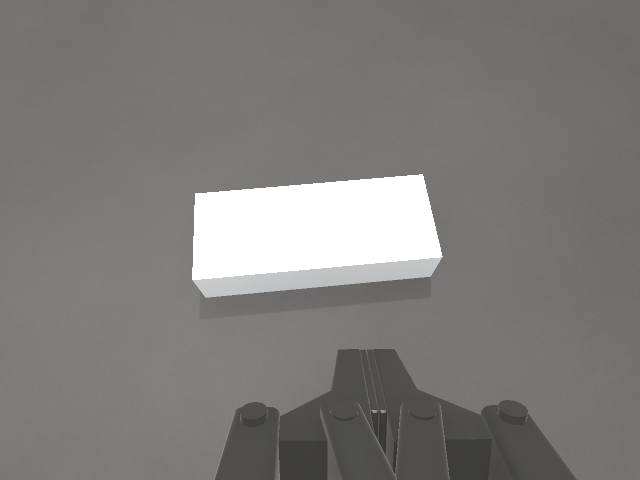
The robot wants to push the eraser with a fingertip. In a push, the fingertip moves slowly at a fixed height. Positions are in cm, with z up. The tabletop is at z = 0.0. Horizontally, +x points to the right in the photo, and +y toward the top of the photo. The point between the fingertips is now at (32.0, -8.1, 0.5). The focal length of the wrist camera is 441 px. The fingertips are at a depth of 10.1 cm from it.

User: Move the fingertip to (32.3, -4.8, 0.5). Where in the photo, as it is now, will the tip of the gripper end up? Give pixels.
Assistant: (372, 242)

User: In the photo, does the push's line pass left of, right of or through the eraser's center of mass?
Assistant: Right of it

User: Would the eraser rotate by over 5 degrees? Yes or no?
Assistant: Yes

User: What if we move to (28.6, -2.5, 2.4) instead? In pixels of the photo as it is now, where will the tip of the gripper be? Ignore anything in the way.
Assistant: (221, 123)
